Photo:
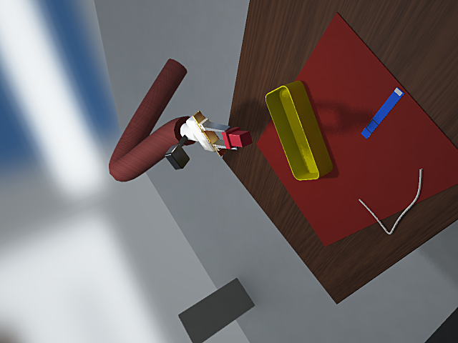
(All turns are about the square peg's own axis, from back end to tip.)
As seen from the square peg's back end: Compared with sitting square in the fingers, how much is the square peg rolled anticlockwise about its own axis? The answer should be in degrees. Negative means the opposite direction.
19.2
